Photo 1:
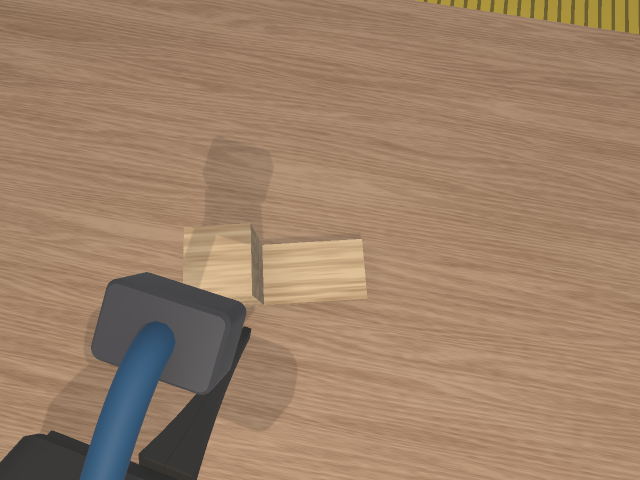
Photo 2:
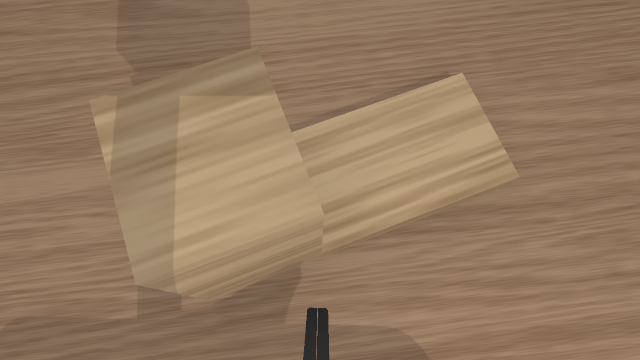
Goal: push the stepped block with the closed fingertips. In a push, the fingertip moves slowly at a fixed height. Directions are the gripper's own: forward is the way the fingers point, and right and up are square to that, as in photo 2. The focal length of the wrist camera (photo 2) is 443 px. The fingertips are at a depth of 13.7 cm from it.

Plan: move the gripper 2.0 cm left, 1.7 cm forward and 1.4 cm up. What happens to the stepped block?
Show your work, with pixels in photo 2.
The push goes from (317, 316) to (258, 245).
In photo 2, it goes mostly up.
The center of mass is at (272, 186). Projected to the push's height, it's at (270, 182).
The push's line passes left of the center of mass.
Pushing up, left of the center of mass, turns it clockwise.
Answer: It slides, and turns clockwise by about 5° (seen from above).

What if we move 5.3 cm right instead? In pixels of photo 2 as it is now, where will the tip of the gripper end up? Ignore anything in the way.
(487, 321)

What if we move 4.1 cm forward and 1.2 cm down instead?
(319, 256)
